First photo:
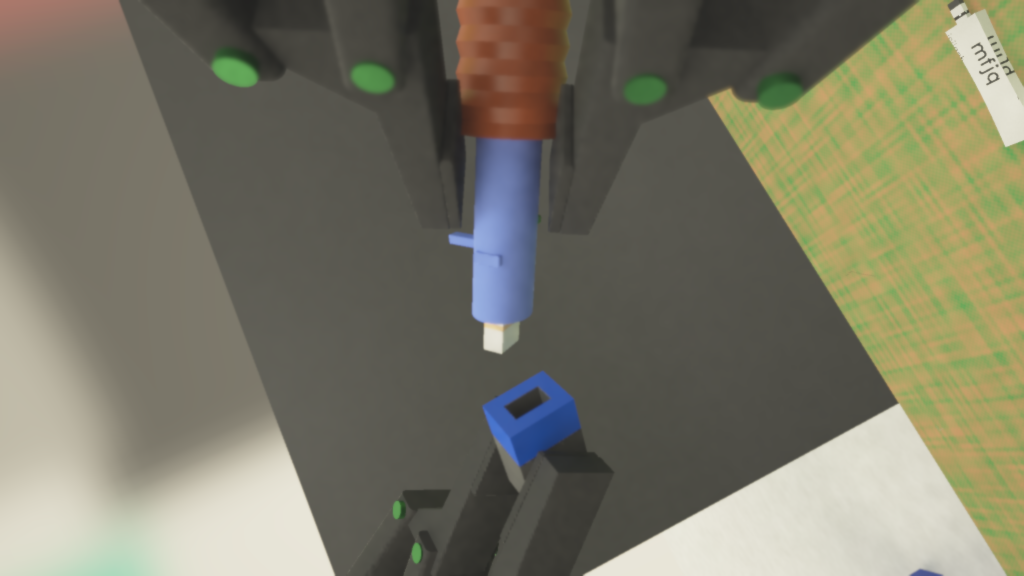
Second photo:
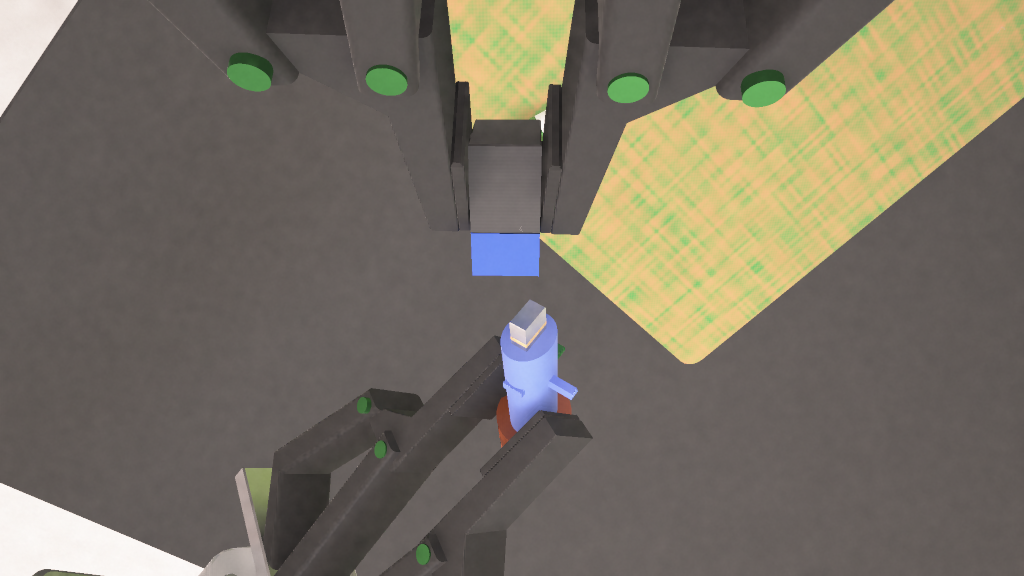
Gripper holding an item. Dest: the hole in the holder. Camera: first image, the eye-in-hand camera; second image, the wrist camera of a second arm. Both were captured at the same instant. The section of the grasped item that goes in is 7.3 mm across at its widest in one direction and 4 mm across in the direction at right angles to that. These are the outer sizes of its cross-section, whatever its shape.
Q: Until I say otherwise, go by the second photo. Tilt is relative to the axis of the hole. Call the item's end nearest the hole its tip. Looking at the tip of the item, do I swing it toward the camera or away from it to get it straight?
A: Away
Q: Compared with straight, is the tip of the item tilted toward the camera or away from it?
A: The tip is tilted 19.7° toward the camera.
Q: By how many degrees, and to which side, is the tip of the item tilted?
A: 3.1° to the left
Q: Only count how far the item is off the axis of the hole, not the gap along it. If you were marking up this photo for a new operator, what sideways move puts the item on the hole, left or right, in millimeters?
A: Left, 4.1 mm
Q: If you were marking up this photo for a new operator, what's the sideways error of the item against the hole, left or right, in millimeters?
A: Right, 4.1 mm
